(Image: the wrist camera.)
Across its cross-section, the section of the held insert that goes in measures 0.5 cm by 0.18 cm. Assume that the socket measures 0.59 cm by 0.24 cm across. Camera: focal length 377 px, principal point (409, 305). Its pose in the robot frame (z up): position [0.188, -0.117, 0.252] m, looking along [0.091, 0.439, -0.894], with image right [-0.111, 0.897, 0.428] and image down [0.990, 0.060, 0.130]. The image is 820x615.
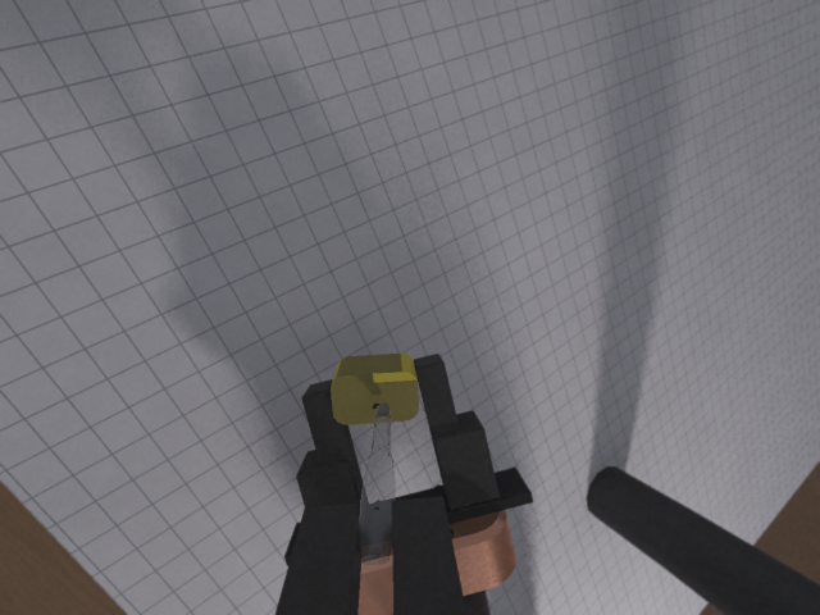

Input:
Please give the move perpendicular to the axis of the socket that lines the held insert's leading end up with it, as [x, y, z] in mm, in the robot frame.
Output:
[2.2, -1.7, -1.0]
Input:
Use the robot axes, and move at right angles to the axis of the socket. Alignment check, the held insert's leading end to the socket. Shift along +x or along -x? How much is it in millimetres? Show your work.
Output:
Move right ≈ -2.1 mm, along [-0.08, 0.93, 0.37]
Move farther from the camera ≈ 2.0 mm, along [0.99, 0.12, -0.10]
x: -2.1 × -0.08 + 2.0 × 0.99 = 2.1 mm
So: +x, 2.1 mm
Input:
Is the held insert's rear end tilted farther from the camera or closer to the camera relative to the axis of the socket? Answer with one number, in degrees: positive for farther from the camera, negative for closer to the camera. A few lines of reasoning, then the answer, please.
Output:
Tip at (383, 404)
50 mm back along its center line: (378, 490)
If it were straight, that would be at (382, 485)
The difference has a component of 4.5 px farther from the camera
At about 2.83 px/mm, that's 4.5 / 2.83 = 1.6 mm
Its rear end leans asin(1.6 / 50) = 2° that way, so its tip points closer to the camera
So: 2
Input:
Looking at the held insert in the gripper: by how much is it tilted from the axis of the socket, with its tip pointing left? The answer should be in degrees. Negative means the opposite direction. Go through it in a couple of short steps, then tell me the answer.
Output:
Tip at (383, 404)
50 mm back along its center line: (378, 490)
If it were straight, that would be at (382, 485)
The difference has a component of 3.6 px left
At about 3.3 px/mm, that's 3.6 / 3.3 = 1.1 mm
Its rear end leans asin(1.1 / 50) = 1° that way, so its tip points right
So: -1
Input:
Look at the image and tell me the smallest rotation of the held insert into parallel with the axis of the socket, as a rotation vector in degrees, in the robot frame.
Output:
[-1, -2, -1]
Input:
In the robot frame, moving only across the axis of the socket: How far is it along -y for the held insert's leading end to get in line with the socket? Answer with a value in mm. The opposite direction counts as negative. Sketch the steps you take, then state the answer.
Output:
Move right ≈ -2.1 mm, along [-0.08, 0.93, 0.37]
Move farther from the camera ≈ 2.0 mm, along [0.99, 0.12, -0.10]
y: -2.1 × 0.93 + 2.0 × 0.12 = -1.7 mm
So: 1.7
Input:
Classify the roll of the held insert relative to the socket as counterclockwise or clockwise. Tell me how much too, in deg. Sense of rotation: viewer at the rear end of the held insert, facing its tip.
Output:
Unclear from this view: somewhere between 22° clockwise and 8° counterclockwise. A closer look or another angle would help.
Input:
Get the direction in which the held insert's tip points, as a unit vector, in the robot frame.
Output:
[-0.17, 0.37, -0.91]
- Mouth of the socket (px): (378, 406)
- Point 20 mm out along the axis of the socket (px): (377, 431)
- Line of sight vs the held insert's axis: 30°
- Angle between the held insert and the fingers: 2°
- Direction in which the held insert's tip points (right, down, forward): [-0.04, -0.26, 0.96]
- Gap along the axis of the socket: 2.7 mm
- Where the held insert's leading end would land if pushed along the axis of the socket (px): (383, 402)
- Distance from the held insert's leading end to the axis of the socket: 3.0 mm
